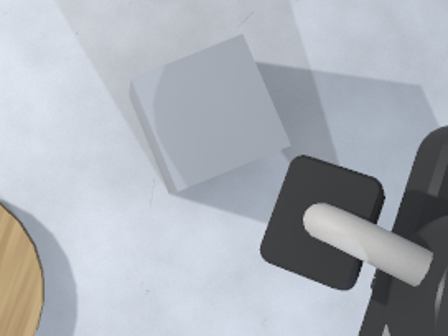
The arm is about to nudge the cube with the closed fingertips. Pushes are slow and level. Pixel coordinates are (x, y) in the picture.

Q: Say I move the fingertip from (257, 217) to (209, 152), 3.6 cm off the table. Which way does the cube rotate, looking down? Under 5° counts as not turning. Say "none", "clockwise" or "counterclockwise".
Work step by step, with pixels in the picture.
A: In the picture, it goes mostly up.
The center of mass is at (203, 118).
The push's line passes left of the center of mass.
Pushing up, left of the center of mass, turns it clockwise.
Answer: clockwise
